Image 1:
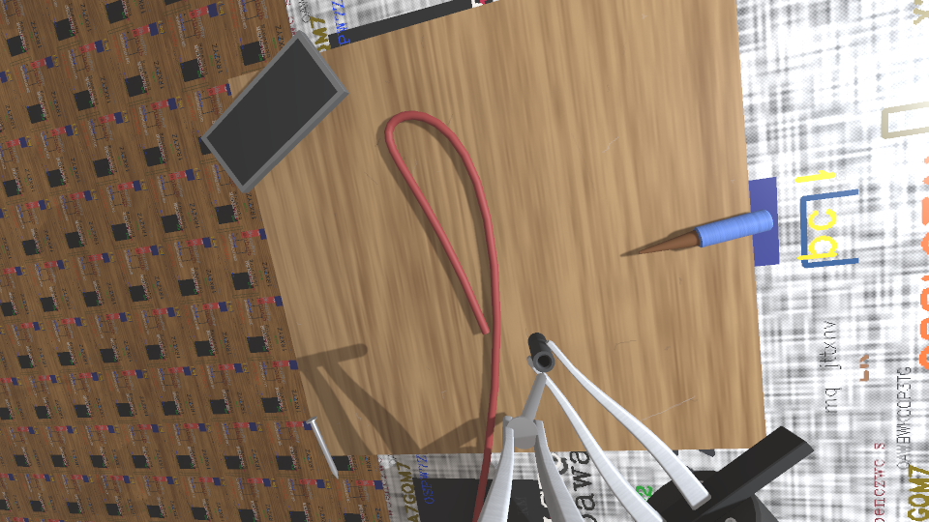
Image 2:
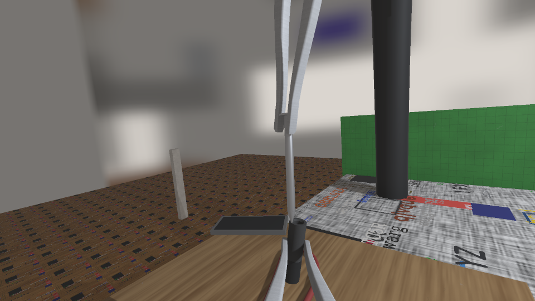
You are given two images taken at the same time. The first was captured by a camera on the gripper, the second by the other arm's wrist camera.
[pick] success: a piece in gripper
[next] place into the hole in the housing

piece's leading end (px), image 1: [542, 373]
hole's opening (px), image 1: [543, 361]
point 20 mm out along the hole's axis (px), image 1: [548, 376]
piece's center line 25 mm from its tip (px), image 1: [536, 392]
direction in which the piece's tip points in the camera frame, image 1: [0.29, -0.04, 0.96]
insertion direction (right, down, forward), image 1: [0.09, -0.06, 0.99]
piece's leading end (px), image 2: [291, 222]
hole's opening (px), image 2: [298, 221]
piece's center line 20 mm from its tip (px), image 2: [290, 187]
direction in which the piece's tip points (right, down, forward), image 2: [0.03, 1.00, -0.02]
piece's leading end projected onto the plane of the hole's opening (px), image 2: [291, 223]
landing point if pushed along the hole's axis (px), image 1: [542, 373]
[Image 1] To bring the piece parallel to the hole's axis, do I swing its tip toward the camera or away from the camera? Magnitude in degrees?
toward, 5°
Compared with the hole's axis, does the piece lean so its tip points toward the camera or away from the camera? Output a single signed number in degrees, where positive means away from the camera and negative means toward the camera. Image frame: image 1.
5
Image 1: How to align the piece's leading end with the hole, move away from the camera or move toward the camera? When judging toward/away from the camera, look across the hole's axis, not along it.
toward
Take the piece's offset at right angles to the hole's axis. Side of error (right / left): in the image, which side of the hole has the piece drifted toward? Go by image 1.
Left
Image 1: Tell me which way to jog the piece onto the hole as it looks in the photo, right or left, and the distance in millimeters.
Right, 2 millimeters
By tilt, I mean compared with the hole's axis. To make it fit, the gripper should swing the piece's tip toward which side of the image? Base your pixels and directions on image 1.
Left
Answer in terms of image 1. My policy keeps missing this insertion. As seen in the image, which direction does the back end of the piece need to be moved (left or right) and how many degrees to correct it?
Right, 11 degrees
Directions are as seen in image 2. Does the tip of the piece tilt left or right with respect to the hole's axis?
right
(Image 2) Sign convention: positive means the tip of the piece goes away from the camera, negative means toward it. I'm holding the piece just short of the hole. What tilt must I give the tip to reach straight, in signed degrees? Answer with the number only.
8
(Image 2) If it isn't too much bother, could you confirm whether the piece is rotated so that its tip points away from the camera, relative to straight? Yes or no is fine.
No
